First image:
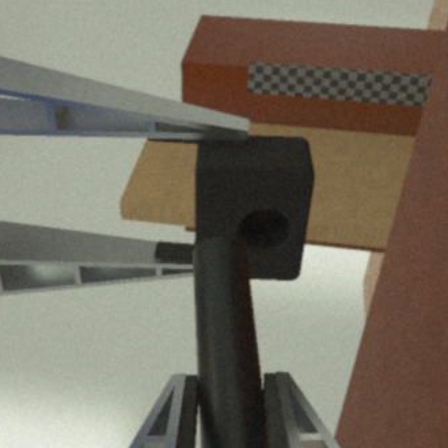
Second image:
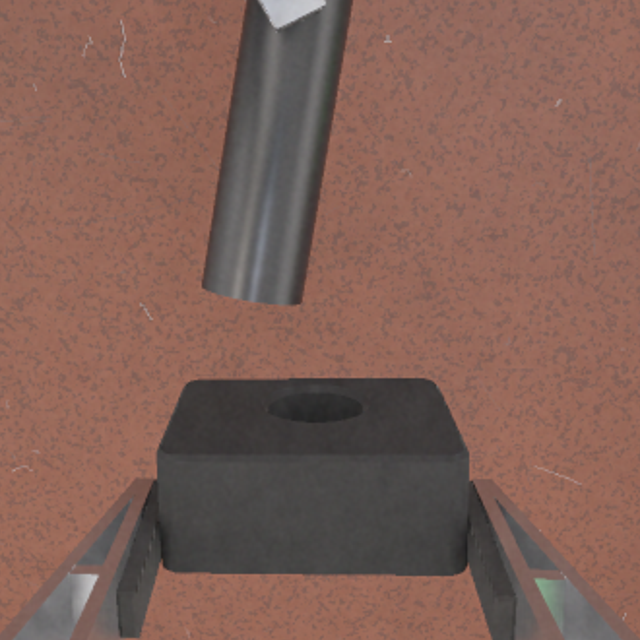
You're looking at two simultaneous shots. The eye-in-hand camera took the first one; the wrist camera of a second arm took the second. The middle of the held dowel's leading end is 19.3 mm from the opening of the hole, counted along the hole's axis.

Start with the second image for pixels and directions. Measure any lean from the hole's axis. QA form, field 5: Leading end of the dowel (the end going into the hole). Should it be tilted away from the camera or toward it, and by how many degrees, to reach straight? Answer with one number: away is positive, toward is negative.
5°

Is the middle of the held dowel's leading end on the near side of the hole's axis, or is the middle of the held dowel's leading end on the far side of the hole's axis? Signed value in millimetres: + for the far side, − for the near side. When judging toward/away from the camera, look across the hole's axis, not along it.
-12

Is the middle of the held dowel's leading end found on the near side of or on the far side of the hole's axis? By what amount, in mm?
12 mm to the near side

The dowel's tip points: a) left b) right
a
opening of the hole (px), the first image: (265, 231)
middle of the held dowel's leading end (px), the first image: (219, 254)
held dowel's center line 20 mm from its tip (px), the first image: (225, 325)
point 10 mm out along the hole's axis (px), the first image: (266, 255)
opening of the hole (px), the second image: (315, 402)
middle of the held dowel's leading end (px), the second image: (251, 293)
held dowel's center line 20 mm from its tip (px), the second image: (276, 140)
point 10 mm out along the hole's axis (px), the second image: (314, 336)
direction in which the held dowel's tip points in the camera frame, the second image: [-0.16, 0.98, 0.10]
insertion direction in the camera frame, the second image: [0.03, 0.98, 0.18]
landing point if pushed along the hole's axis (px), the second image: (255, 434)
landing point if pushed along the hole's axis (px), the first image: (221, 206)

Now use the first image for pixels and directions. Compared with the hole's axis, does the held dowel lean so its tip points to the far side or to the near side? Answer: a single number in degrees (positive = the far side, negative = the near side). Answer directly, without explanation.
-11

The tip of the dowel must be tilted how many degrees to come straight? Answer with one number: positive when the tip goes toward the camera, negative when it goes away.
-11°
